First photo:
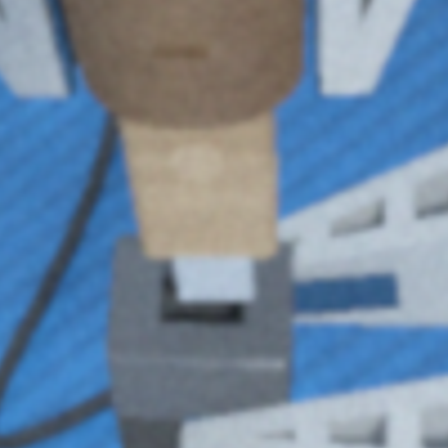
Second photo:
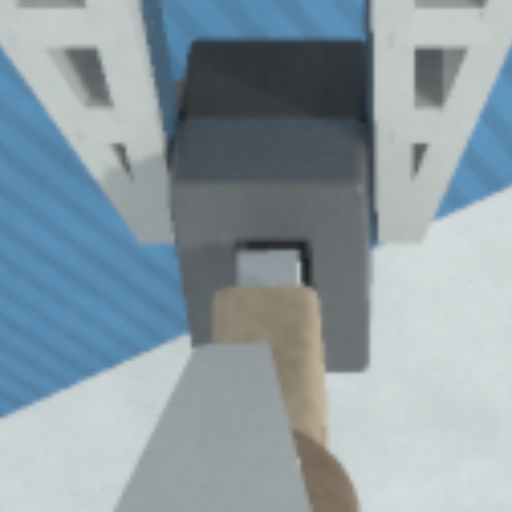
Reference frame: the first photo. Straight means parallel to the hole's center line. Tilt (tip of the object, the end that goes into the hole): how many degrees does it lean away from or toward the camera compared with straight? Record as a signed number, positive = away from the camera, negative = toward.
2°
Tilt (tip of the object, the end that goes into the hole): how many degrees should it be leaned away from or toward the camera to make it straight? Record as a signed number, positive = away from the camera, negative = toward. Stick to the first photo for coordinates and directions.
-2°
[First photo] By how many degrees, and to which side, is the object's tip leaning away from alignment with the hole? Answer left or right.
2 degrees, right
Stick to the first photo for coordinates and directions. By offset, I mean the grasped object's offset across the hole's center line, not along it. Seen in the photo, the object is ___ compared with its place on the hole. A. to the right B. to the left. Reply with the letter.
A
